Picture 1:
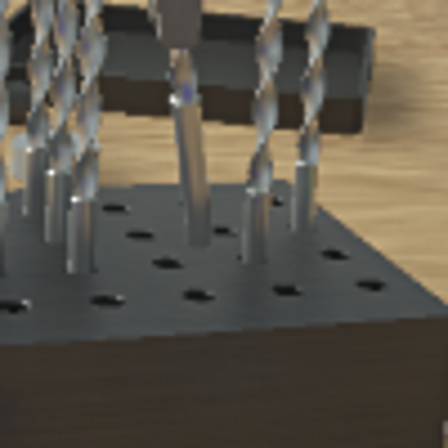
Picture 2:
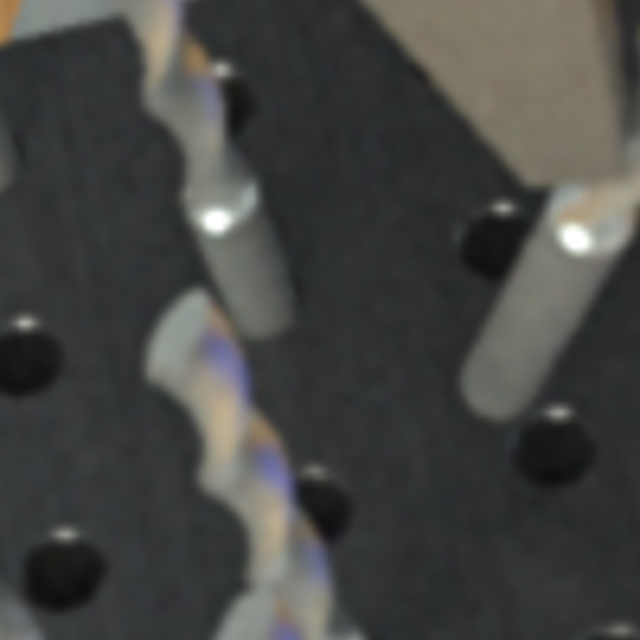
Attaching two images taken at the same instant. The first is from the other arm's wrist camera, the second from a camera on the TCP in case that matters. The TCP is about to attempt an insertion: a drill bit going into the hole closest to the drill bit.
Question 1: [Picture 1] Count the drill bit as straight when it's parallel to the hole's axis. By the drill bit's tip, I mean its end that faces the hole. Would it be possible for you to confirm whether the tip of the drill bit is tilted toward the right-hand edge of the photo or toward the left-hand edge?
It is tilted toward the right-hand edge.
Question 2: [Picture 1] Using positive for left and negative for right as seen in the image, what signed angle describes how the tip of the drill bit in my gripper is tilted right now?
-8°
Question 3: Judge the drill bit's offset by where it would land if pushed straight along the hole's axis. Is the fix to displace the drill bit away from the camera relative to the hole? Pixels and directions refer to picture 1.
No
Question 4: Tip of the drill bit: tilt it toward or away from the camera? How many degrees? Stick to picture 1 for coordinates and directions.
Toward, 19°
